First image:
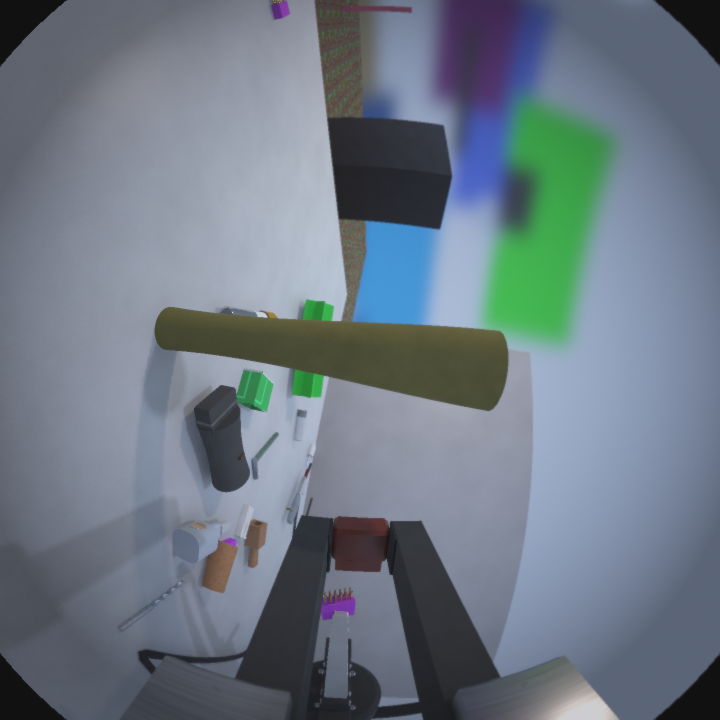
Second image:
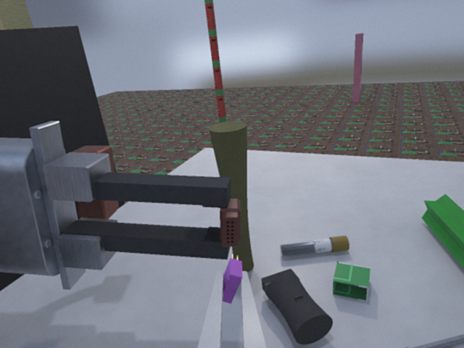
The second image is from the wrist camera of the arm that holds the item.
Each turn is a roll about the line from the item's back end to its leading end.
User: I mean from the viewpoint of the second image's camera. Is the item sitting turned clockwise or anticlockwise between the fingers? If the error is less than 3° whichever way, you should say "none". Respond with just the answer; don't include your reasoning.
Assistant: Clockwise
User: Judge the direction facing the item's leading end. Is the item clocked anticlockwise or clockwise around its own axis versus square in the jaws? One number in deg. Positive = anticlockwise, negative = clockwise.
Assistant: 19
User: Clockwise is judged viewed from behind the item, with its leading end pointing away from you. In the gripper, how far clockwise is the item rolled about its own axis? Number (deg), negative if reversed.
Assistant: 19
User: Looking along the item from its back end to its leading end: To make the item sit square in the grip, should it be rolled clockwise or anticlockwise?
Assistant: Anticlockwise
